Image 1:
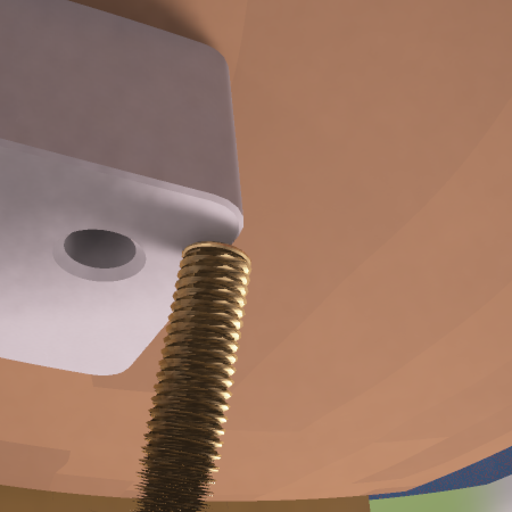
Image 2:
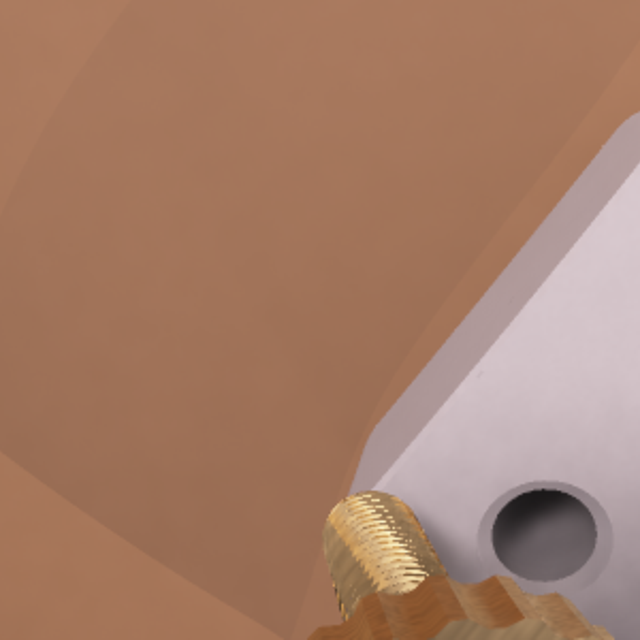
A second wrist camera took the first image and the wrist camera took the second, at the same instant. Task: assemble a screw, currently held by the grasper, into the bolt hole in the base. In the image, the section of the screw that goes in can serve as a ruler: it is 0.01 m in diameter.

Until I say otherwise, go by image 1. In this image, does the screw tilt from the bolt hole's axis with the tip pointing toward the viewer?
yes
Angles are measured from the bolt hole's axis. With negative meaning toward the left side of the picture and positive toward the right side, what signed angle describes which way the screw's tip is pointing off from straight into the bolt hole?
+10.9°
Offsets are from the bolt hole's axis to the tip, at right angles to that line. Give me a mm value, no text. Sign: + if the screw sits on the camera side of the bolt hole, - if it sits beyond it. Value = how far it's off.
4.2
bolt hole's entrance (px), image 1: (99, 257)
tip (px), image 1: (217, 257)
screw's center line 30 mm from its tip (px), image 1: (176, 474)
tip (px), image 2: (371, 535)
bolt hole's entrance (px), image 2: (545, 542)
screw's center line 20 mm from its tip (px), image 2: (402, 612)
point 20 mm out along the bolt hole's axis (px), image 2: (559, 634)
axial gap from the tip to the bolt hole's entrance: 2.2 mm
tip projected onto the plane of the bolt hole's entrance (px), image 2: (373, 526)
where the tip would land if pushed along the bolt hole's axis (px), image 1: (216, 244)
